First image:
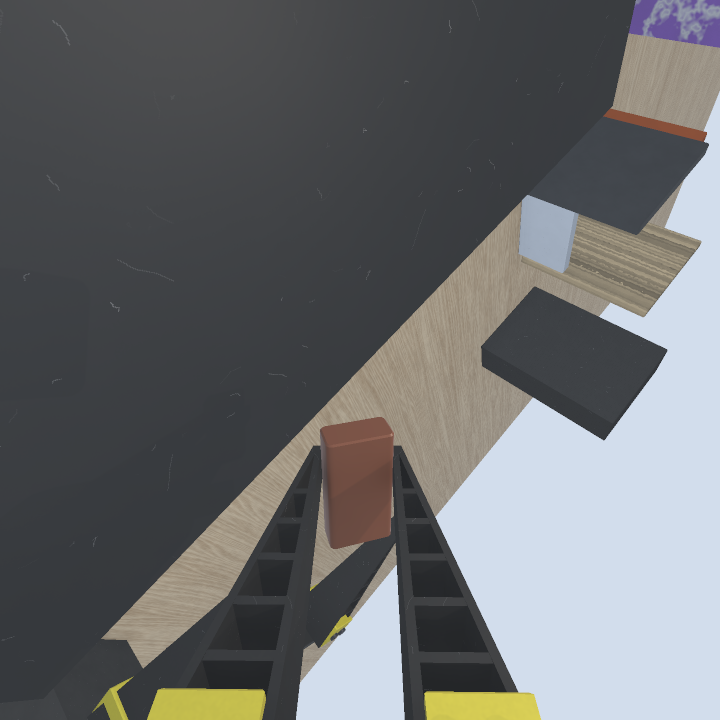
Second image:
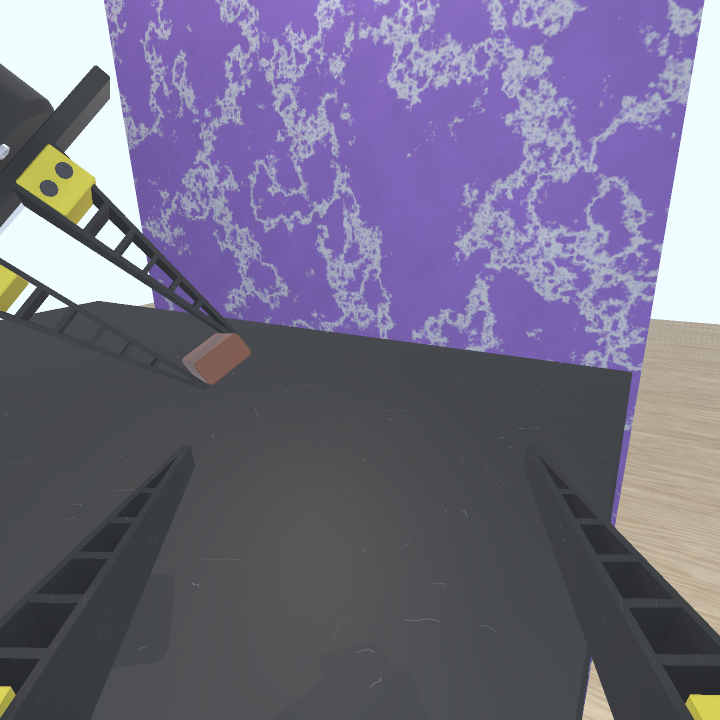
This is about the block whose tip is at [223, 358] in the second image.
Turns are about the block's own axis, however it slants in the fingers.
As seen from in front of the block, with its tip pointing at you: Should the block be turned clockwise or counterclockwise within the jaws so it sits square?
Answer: Counterclockwise

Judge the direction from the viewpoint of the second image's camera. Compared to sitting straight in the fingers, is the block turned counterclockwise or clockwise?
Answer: Clockwise

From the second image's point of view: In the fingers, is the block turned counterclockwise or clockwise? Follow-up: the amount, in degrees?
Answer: Clockwise, 18.1°
